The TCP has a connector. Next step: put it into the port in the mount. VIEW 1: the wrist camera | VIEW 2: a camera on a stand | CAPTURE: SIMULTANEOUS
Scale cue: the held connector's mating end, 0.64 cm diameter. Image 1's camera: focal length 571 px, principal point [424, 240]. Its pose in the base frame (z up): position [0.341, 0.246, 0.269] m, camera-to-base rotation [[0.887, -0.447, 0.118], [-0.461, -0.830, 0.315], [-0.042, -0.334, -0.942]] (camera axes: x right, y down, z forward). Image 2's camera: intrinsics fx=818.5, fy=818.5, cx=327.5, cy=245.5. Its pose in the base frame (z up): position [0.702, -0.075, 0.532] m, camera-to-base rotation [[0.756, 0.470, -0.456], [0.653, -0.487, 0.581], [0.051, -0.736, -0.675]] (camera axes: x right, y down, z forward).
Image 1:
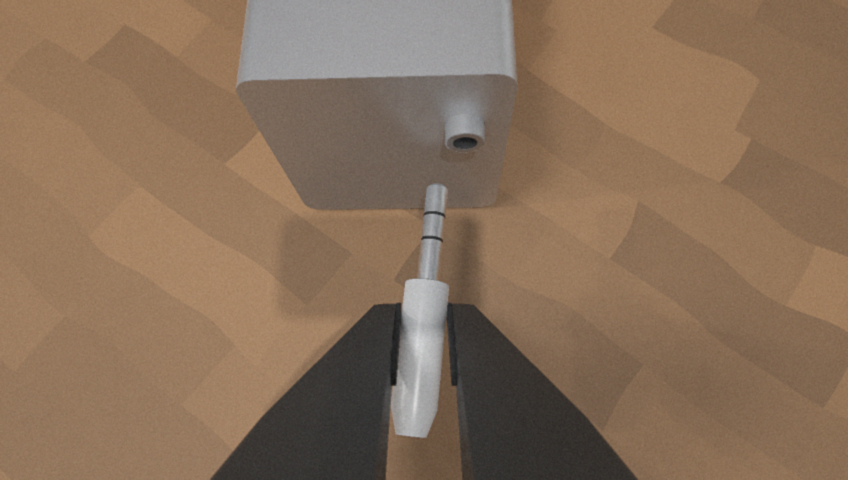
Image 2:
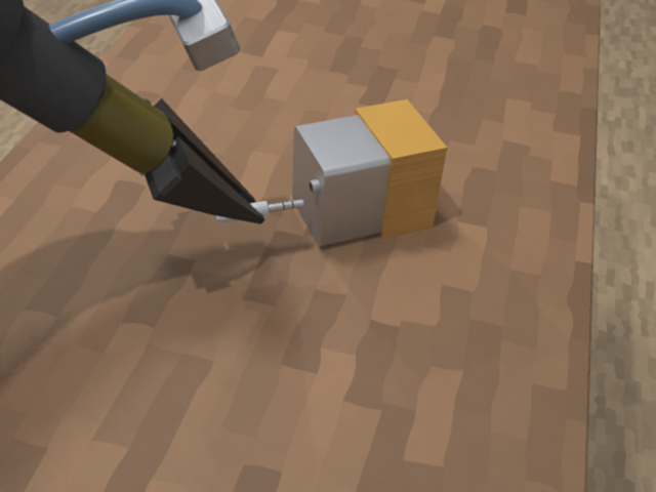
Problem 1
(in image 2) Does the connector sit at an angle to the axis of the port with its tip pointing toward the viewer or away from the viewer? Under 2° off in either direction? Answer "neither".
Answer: toward
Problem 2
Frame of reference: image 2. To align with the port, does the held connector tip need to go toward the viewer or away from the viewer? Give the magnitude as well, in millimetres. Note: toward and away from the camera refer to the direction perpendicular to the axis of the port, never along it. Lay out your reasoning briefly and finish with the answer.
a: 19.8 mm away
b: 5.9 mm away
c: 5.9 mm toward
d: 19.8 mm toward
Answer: Image 2: tip at [303, 202], port at [311, 187]
Image 1: tip at [437, 186], port at [465, 143]
Let g be the gap along the axis, d the offset away from image 2's camera, and s the offset downward in image 2
s ≈ 11.0 mm
In image 2 it looks 8.3 mm out along the axis: 0.95 g + 0.3 d = 8.3
In image 1 it looks -8.5 mm across the axis (right is positive): -0.78 d + 0.63 s = -8.5
Solving: g = 2.5 mm, d = 19.8 mm
=> d
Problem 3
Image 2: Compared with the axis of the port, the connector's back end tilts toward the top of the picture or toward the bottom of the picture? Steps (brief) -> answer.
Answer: Tip at [303, 202]
50 mm back along its center line: [242, 212]
If it were straight, that would be at [243, 215]
The difference has a component of 3.3 px toward the top of the picture
At about 1.28 px/mm, that's 3.3 / 1.28 = 2.6 mm
Its back end leans asin(2.6 / 50) = 3° that way, so its tip points toward the bottom of the picture
=> up
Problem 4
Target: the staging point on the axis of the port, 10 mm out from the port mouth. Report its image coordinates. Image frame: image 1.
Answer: [466, 177]
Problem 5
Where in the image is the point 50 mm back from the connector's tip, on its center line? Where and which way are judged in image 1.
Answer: [419, 356]
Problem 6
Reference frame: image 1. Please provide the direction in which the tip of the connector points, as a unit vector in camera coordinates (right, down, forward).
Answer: [0.11, -0.95, 0.31]
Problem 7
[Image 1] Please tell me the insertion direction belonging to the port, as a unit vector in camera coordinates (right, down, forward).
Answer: [0.00, -0.94, 0.33]
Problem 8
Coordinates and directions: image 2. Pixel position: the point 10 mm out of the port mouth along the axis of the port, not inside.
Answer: [299, 189]
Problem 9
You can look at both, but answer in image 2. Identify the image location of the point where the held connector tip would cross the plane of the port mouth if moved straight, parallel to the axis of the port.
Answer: [306, 202]
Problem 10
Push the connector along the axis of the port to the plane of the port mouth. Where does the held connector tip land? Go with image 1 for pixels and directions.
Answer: [437, 178]
